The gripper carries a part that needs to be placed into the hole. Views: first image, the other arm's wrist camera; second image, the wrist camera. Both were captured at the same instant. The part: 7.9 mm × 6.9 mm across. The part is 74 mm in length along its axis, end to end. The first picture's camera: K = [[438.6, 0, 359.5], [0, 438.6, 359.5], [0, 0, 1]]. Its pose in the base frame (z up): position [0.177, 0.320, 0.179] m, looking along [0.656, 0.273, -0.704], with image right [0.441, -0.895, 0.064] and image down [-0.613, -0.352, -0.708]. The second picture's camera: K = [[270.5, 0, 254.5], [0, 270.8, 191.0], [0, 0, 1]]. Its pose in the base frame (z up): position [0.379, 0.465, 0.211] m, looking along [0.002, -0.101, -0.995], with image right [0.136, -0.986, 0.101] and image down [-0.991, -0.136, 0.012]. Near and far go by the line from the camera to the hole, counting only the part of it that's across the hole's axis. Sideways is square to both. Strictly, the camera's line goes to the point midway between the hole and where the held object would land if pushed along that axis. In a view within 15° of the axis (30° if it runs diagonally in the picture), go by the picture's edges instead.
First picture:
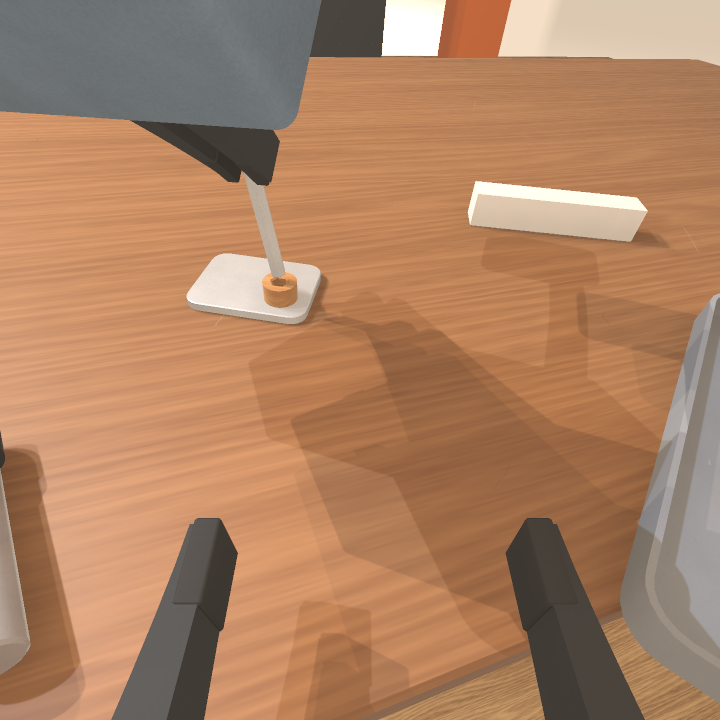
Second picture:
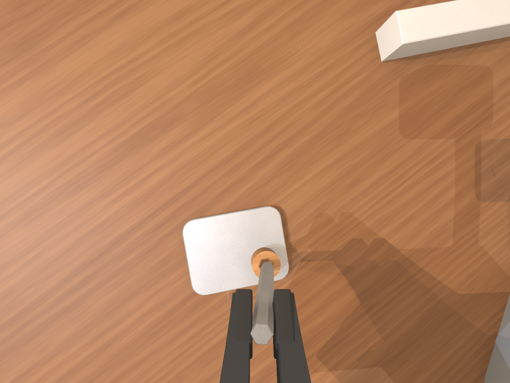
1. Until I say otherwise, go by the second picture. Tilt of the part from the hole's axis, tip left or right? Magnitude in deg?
9° right

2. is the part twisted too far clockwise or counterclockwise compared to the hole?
clockwise

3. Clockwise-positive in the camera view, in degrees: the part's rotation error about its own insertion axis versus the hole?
10°

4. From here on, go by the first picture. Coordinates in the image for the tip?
(278,274)

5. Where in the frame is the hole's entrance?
(279,281)

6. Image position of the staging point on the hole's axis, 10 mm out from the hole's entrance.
(278,264)

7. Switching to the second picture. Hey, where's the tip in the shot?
(267,267)

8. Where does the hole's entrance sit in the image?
(266,265)

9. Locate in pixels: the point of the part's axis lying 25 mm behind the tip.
(266,282)

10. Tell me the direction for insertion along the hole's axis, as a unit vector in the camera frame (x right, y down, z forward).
[-0.10, -0.01, 0.99]

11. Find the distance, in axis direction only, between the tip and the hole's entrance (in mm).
4.3

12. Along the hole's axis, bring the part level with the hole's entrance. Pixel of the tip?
(266,265)

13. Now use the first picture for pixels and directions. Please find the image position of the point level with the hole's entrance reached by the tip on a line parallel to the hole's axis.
(279,281)
